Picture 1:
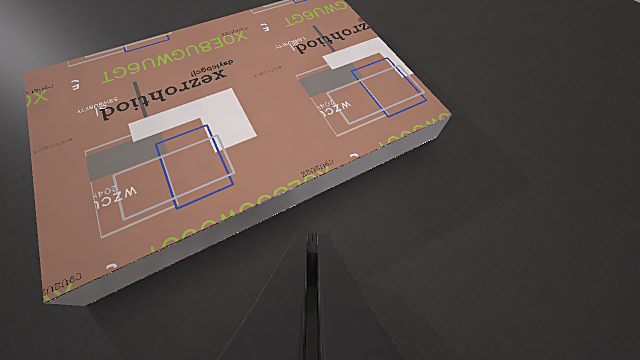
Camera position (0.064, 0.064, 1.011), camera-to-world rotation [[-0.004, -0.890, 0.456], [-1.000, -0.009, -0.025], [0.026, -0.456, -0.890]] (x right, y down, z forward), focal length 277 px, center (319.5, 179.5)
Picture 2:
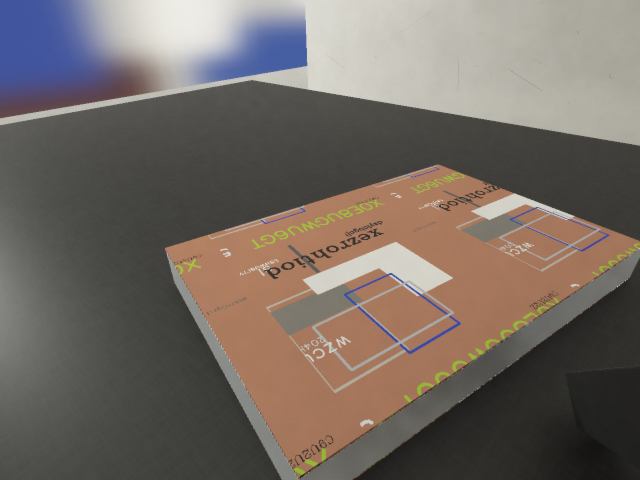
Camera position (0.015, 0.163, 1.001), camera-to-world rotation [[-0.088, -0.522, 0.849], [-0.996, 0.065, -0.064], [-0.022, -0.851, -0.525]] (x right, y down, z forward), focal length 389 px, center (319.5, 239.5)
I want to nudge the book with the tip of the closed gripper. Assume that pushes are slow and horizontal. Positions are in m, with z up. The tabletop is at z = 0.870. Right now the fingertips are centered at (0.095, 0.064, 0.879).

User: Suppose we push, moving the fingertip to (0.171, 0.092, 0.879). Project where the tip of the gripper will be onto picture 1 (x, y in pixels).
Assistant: (265, 120)

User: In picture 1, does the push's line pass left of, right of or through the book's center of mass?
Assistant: Right of it

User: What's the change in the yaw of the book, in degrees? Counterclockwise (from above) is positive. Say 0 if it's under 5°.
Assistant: 6

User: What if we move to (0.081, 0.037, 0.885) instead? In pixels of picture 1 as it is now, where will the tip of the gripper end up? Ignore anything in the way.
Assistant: (374, 276)

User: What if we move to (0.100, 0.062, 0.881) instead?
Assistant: (315, 237)
